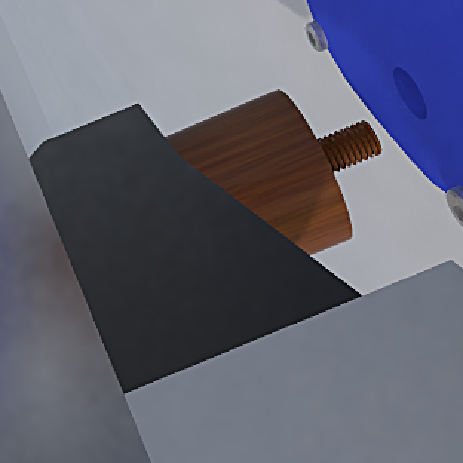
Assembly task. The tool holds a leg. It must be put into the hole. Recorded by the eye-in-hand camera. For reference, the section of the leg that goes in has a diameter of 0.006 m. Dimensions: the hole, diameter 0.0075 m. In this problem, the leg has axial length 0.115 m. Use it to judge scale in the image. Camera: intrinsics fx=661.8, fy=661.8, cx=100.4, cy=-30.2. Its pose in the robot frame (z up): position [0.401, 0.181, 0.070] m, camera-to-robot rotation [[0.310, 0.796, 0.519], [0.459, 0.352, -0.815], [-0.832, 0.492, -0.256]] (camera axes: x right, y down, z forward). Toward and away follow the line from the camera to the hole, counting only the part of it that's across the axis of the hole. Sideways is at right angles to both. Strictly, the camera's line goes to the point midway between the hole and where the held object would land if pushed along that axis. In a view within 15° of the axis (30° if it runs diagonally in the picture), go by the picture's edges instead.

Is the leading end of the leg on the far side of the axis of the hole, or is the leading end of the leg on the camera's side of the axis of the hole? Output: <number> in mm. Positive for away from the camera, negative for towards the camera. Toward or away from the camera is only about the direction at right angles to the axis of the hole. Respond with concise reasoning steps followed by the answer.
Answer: Tip at [372, 136], hole at [409, 93]
Gap along the axis ≈ 1.8 mm
Pushed straight in, it lands at [382, 132]
Its miss has a component of 42.6 px away from the camera
Scale that way ≈ 2.2 px/mm
Offset = 42.6 / 2.2 = 19.4 mm
=> 19.4
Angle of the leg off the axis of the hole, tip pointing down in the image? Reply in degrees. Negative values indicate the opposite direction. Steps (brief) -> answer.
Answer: Tip at [372, 136]
20 mm back along its center line: [257, 183]
If it were straight, that would be at [257, 183]
The difference has a component of 0.0 px up in the image
At about 6.7 px/mm, that's 0.0 / 6.7 = 0.0 mm
Its tail end leans asin(0.0 / 20) = 0° that way
=> 0
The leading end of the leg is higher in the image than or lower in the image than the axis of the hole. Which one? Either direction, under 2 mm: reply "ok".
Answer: lower
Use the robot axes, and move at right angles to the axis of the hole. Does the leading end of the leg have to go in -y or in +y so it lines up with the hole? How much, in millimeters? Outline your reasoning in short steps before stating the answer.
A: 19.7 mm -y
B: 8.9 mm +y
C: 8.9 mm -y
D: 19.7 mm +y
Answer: Move down in the image ≈ -3.6 mm, along [0.62, 0.75, 0.22]
Move away from the camera ≈ -19.3 mm, along [0.78, -0.60, -0.18]
y: -3.6 × 0.75 + -19.3 × -0.6 = 8.9 mm
=> B
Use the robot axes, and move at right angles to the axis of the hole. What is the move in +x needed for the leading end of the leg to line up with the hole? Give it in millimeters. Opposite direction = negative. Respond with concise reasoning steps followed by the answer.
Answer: Move down in the image ≈ -3.6 mm, along [0.62, 0.75, 0.22]
Move away from the camera ≈ -19.3 mm, along [0.78, -0.60, -0.18]
x: -3.6 × 0.62 + -19.3 × 0.78 = -17.3 mm
=> -17.3
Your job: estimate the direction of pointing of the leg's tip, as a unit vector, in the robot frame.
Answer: [0.00, 0.28, -0.96]
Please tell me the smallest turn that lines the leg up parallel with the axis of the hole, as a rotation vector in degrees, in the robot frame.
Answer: [0, 0, 0]
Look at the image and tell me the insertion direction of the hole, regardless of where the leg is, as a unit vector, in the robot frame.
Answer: [0.00, 0.28, -0.96]
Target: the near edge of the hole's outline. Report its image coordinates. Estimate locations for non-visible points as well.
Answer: [419, 88]
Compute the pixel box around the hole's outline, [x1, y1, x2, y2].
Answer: [393, 67, 427, 119]
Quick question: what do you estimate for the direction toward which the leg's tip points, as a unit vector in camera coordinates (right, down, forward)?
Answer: [0.93, -0.37, 0.02]
